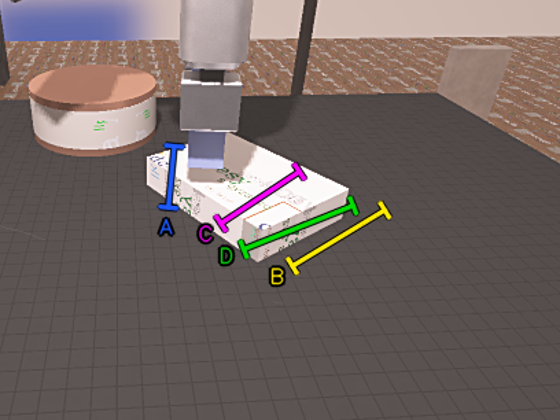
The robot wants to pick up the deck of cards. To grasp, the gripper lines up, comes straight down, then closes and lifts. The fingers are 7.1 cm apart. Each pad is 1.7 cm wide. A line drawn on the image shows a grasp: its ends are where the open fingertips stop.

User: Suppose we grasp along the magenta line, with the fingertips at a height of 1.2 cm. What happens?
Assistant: It's held firmly, and lifts cleanly.
